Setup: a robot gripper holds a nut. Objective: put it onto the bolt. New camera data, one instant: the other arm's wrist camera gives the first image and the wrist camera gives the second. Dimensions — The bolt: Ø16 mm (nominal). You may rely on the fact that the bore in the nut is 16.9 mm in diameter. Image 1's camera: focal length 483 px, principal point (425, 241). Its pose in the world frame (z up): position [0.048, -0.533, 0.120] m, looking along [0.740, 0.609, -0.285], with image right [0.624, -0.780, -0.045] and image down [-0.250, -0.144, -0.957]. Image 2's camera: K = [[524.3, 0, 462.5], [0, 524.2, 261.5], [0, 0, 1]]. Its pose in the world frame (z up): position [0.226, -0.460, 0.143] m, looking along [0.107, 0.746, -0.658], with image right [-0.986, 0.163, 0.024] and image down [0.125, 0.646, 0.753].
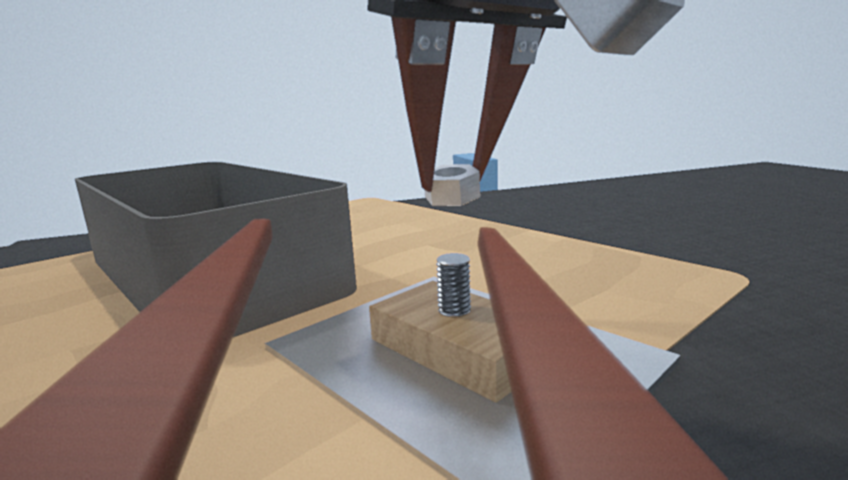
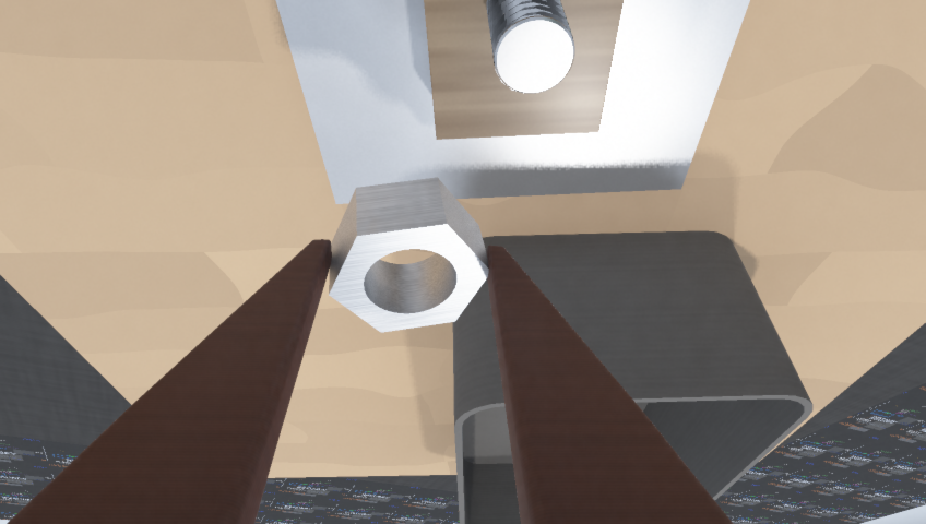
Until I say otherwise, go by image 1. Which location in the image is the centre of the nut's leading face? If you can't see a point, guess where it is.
(452, 197)

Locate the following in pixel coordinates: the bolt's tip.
(453, 257)

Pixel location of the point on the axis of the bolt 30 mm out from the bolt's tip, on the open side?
(451, 193)

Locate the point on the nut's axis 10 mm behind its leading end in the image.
(450, 178)

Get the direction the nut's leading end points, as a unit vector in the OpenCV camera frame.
[0.09, 0.90, 0.42]

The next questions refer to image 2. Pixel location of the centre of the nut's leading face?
(405, 233)

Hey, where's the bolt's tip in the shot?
(534, 58)

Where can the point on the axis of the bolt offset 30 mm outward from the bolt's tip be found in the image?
(557, 156)

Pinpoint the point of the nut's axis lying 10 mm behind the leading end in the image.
(409, 269)

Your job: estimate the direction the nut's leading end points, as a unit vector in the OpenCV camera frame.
[-0.15, -0.69, 0.70]

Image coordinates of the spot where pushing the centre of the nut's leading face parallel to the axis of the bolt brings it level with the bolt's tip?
(409, 166)

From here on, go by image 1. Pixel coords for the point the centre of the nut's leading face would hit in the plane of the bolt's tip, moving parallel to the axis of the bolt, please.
(453, 236)

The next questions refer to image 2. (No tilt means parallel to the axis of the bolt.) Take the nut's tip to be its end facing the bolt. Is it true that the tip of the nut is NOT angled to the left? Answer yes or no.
no

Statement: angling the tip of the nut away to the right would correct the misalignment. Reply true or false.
true

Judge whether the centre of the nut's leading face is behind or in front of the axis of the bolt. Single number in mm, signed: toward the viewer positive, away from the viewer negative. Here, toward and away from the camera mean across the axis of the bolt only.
-24

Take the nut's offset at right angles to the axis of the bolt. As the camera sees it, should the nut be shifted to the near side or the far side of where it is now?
the near side

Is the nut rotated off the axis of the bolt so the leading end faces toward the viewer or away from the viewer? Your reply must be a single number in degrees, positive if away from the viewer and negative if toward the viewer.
4

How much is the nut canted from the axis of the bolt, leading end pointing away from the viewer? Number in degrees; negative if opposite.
4

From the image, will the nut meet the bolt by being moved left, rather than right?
No

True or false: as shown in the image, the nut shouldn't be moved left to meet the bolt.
True

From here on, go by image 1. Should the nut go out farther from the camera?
No

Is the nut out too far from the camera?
Yes
